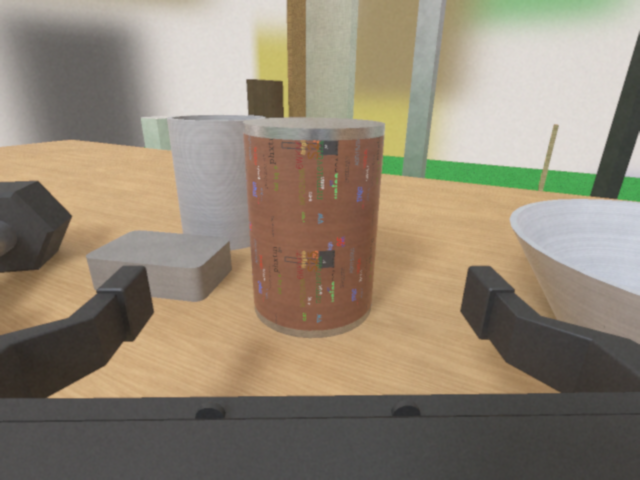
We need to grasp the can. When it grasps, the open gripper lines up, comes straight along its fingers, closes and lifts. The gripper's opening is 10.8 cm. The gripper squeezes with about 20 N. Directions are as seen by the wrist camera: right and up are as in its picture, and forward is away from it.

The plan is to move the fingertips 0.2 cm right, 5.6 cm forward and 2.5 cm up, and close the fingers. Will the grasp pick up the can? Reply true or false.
false

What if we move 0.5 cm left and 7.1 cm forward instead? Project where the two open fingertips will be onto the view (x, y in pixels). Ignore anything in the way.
(202, 271) and (403, 271)

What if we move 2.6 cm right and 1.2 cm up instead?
(227, 254) and (537, 254)

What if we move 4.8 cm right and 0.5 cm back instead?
(289, 292) and (611, 291)
